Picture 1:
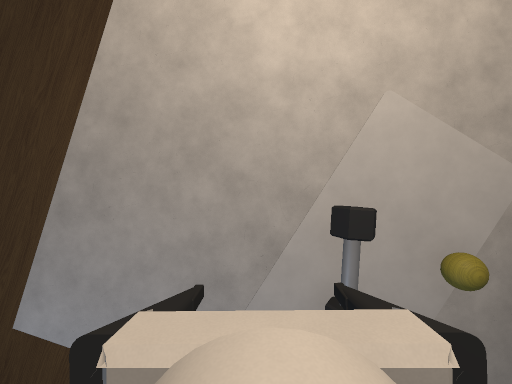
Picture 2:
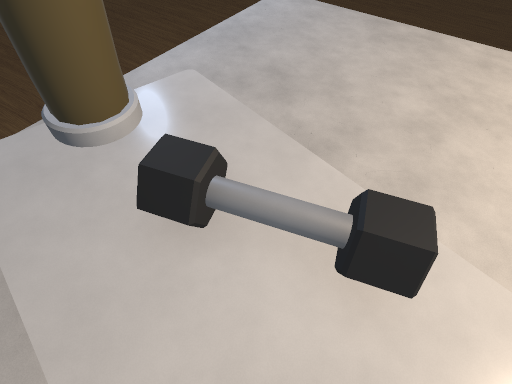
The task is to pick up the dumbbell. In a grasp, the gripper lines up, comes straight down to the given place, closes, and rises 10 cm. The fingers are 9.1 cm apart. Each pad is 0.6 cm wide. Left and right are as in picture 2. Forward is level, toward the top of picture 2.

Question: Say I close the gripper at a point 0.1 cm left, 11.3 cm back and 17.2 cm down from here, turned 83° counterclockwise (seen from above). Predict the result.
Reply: It slips out of the fingers as they lift.
